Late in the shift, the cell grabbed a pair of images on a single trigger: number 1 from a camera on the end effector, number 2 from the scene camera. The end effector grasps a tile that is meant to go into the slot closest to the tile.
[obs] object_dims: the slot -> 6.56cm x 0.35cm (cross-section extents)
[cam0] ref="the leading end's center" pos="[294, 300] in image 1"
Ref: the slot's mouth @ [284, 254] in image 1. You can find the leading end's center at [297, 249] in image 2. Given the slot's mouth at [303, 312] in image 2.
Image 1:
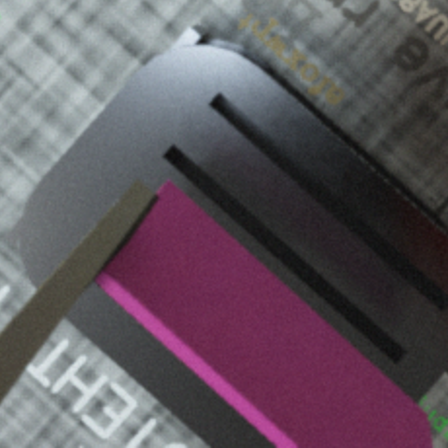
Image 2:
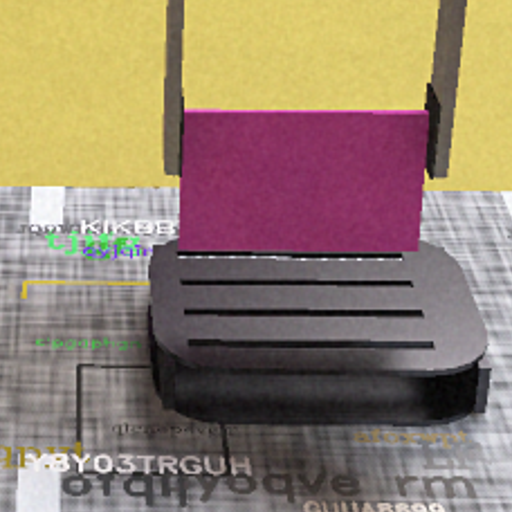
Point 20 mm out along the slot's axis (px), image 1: [281, 290]
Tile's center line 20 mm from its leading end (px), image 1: [286, 356]
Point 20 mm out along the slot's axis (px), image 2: [307, 251]
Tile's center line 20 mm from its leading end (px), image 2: [301, 182]
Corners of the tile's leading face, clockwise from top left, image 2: [180, 246], [414, 248], [415, 252], [181, 250]
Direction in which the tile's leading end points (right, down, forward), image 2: [0.01, 0.94, 0.34]
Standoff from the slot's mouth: 21 mm
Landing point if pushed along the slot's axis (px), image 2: [293, 313]
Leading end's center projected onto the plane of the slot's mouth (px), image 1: [296, 261]
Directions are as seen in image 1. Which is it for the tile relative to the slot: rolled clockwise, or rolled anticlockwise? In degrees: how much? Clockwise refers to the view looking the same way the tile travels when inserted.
1 deg clockwise
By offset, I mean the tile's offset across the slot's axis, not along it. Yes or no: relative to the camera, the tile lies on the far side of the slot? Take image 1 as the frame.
Yes
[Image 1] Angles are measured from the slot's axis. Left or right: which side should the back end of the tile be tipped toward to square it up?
Right
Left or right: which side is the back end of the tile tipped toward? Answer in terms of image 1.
Left
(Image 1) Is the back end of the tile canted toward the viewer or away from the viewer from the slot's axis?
Away
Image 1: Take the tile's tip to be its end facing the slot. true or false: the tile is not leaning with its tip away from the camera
true
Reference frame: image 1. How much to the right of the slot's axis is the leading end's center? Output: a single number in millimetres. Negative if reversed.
3
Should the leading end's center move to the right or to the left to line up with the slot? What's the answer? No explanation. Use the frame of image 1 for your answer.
Left
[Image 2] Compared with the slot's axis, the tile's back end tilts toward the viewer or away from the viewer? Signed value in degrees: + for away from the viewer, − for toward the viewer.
4
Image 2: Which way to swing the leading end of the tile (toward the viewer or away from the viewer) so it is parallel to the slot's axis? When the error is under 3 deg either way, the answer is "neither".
Away
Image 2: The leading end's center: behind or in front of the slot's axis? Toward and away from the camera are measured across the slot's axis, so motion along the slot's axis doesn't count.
In front
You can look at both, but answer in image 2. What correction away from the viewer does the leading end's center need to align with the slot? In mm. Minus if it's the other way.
1
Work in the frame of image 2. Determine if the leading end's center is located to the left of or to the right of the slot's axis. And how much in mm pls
3 mm left
